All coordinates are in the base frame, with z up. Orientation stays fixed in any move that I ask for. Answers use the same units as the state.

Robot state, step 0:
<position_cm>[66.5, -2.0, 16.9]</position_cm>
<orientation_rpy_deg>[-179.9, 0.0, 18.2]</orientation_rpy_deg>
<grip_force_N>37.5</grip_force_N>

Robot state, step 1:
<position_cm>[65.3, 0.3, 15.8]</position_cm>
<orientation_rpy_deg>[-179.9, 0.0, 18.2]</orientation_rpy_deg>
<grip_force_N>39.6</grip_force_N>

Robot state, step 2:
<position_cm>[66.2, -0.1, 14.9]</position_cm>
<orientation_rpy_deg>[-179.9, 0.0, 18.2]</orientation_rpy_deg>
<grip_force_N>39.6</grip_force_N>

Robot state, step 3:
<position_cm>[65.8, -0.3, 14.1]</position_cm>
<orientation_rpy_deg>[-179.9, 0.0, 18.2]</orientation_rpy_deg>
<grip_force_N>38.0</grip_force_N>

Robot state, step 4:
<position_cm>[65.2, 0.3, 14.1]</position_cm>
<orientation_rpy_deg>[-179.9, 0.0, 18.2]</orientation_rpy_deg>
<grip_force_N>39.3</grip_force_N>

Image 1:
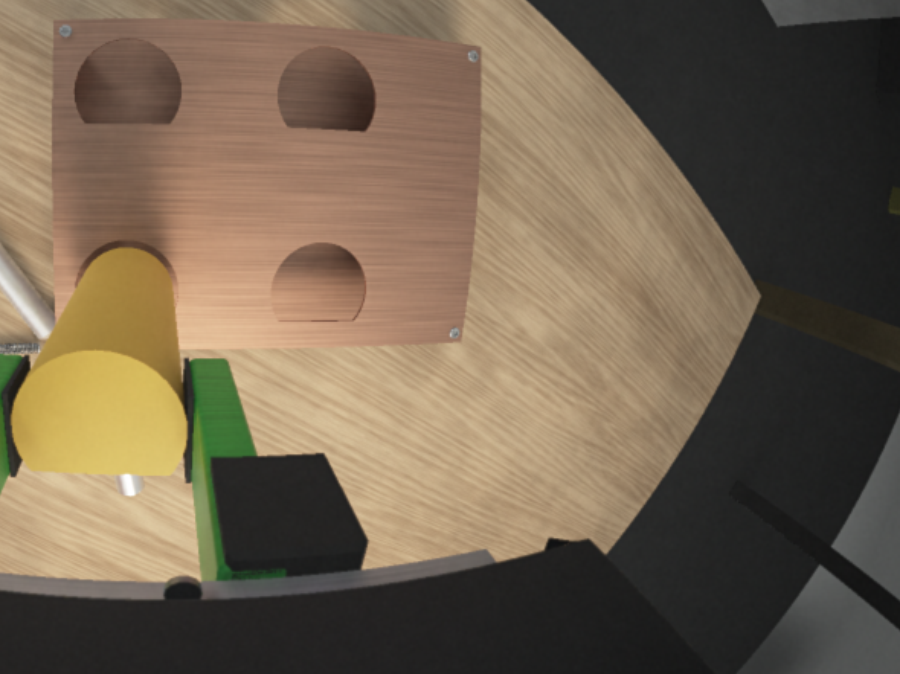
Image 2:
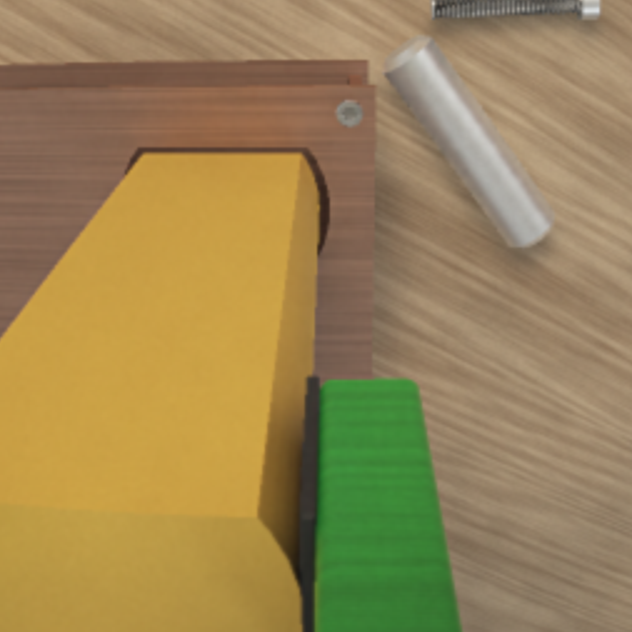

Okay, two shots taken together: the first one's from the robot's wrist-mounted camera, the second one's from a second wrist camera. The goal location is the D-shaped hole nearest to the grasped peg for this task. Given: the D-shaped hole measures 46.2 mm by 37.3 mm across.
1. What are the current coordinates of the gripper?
[65.2, 0.3, 14.1]

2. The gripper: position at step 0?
[66.5, -2.0, 16.9]
